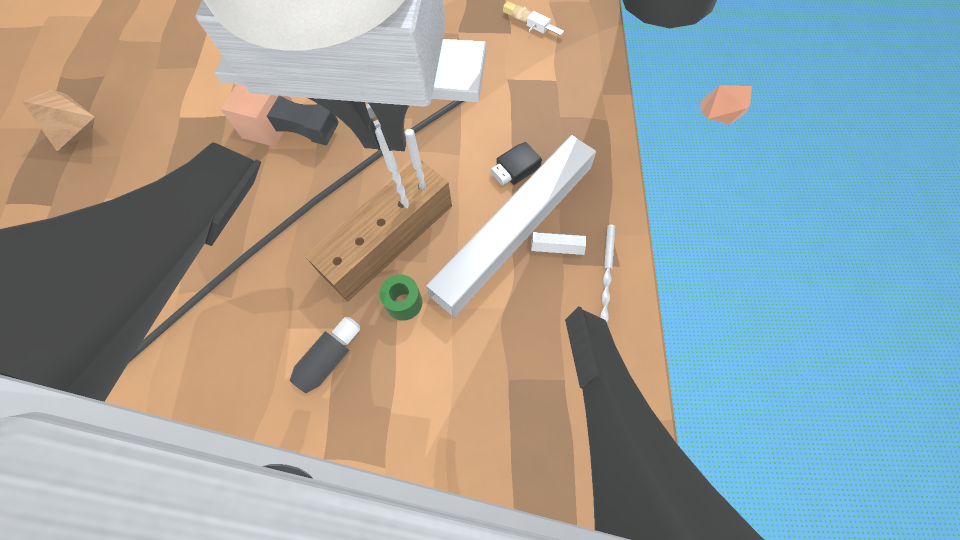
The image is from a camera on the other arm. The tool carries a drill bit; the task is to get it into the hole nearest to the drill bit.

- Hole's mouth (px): x=402, y=204
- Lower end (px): x=405, y=205
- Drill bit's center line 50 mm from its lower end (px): x=387, y=151
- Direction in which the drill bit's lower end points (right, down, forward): [0.04, 0.40, 0.92]
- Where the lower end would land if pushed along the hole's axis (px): x=405, y=206
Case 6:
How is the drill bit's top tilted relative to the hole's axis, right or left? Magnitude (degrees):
Left, 0.6°
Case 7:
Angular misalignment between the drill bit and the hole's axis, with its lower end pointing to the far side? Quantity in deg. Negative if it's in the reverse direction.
-0.9
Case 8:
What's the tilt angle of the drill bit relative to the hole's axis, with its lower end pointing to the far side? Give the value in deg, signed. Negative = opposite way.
-0.9
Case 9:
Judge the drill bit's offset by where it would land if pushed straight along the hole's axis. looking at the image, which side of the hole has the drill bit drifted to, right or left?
right
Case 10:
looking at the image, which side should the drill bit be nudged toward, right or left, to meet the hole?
left
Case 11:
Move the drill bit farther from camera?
Yes
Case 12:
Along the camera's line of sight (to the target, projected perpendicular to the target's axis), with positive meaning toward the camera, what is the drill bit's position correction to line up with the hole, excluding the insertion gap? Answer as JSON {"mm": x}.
{"mm": -2}
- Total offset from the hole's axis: 3 mm
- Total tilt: 1.1°
